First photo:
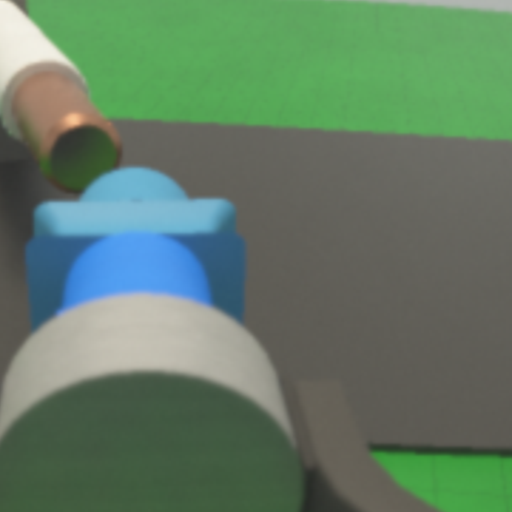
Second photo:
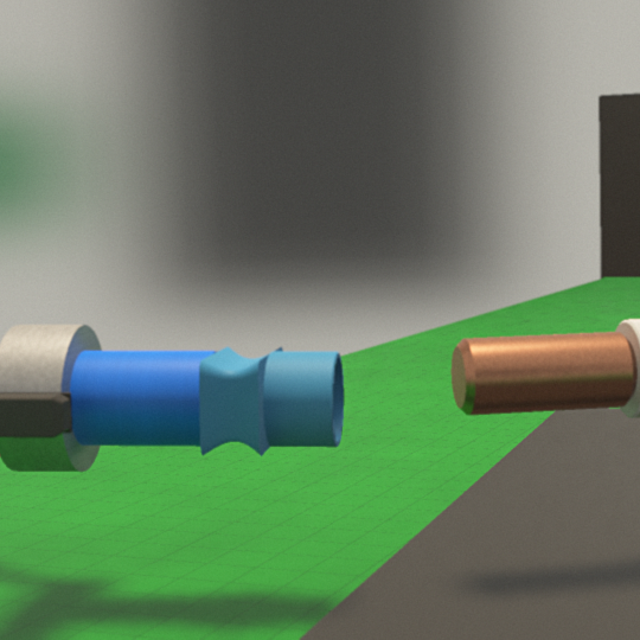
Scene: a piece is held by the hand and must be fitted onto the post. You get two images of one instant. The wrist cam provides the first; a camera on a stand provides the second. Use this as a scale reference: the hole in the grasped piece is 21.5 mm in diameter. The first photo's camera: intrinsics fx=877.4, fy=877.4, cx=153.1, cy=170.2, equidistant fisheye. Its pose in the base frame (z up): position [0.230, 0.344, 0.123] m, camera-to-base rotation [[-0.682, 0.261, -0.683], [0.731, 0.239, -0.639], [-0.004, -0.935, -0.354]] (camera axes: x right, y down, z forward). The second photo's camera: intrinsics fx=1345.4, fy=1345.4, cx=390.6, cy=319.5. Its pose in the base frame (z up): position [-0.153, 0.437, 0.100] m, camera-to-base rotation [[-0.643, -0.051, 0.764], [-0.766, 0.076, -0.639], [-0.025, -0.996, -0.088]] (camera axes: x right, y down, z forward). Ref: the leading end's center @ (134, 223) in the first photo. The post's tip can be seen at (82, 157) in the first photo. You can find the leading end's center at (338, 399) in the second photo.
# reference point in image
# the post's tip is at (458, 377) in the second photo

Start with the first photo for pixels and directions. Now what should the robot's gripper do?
Tilt the piece's rear end 16° right, pivoting on its leading end. Shift the piece 2.9 mm left and 3.6 mm toward the top of the picture. Then slide it straight on.
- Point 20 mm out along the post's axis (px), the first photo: (104, 187)
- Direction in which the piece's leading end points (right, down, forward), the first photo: [-0.03, -0.34, 0.94]
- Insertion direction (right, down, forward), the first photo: [-0.30, -0.34, 0.89]
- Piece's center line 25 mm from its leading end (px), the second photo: (240, 398)
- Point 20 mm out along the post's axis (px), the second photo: (382, 381)
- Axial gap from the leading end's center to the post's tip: 31.9 mm
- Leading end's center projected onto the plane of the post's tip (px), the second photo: (461, 392)
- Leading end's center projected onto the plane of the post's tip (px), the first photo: (95, 170)
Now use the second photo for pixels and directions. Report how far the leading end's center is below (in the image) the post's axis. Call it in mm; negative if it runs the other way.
+4.0
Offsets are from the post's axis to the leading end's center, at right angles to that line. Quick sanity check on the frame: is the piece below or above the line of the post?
Below
